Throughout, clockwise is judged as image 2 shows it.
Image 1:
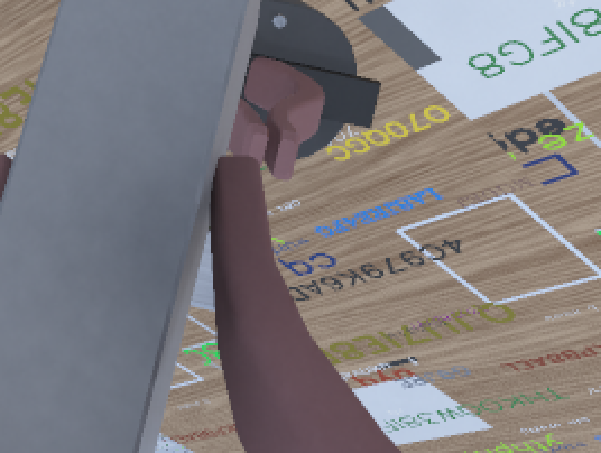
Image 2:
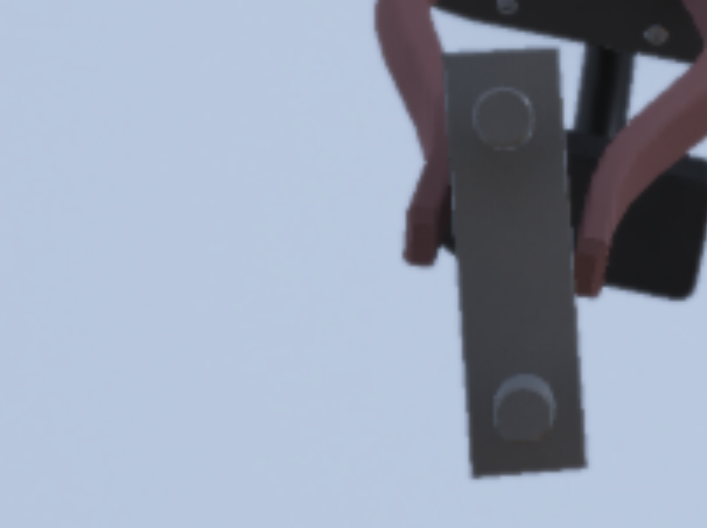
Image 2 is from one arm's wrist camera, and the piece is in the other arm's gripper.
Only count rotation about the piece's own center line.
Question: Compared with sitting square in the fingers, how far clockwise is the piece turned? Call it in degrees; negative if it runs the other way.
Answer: -15
